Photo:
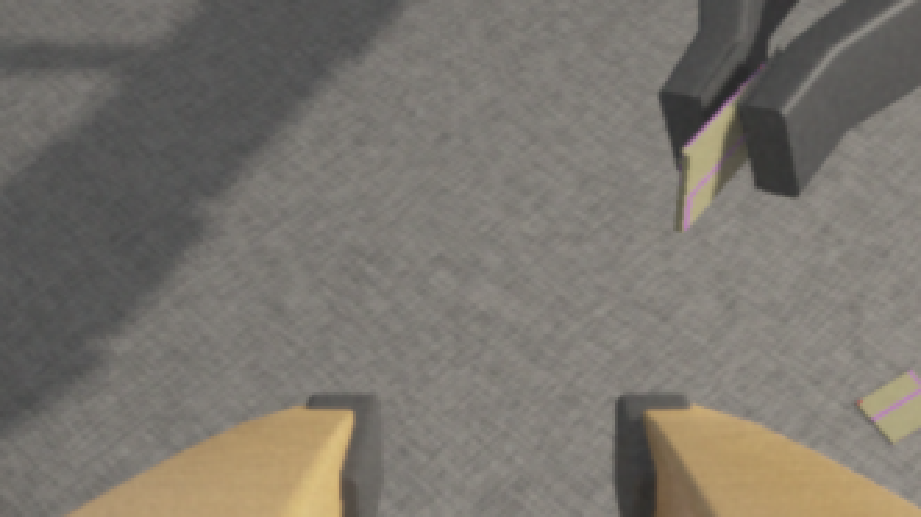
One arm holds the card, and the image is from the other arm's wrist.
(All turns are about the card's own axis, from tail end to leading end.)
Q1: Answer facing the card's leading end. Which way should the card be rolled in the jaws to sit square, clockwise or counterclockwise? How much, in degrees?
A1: 17° counterclockwise

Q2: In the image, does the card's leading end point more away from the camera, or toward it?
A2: toward

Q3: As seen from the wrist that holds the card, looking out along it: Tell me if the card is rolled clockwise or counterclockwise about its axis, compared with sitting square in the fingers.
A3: counterclockwise
